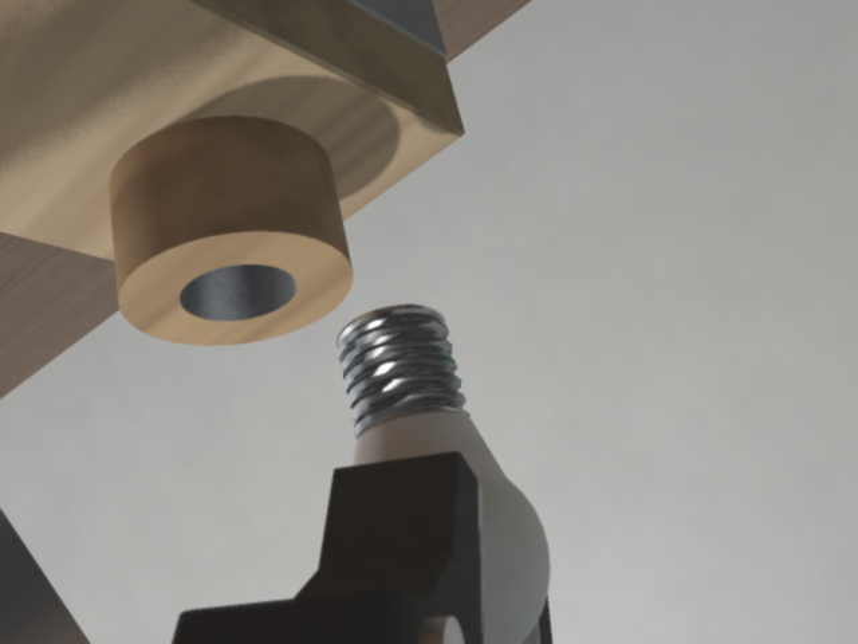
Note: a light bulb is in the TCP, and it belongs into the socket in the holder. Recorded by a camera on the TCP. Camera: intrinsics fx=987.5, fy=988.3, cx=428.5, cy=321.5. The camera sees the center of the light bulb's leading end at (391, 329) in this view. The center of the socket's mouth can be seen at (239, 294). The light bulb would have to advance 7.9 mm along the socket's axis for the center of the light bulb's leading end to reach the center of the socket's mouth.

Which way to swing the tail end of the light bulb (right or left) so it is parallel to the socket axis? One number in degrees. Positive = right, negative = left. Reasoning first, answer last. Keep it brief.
Leading end at (391, 329)
10 mm back along its center line: (410, 417)
If it were straight, that would be at (410, 417)
The difference has a component of 0.0 px right
At about 9.92 px/mm, that's 0.0 / 9.92 = 0.0 mm
Its tail end leans asin(0.0 / 10) = 0° that way
=> 0

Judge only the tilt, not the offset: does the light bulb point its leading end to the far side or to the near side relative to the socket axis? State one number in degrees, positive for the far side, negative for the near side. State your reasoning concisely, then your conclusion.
If it were straight, the light bulb would be seen about 65° from end-on
It's seen about 65° from end-on
Its tail end leans 65 - 65 = 0°
=> 0

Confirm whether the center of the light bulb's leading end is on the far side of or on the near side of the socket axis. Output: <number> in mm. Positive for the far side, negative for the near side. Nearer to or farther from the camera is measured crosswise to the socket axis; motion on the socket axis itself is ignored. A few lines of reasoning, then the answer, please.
Leading end at (391, 329), socket at (239, 294)
Gap along the axis ≈ 7.9 mm
Pushed straight in, it lands at (376, 264)
Its miss has a component of 5.9 px to the near side
Scale that way ≈ 4.44 px/mm
Offset = 5.9 / 4.44 = 1.3 mm
=> -1.3

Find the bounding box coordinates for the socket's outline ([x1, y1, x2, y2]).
[179, 264, 297, 321]

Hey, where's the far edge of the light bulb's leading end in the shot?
(391, 351)

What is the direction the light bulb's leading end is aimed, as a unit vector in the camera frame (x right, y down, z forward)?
[-0.21, -0.88, 0.42]
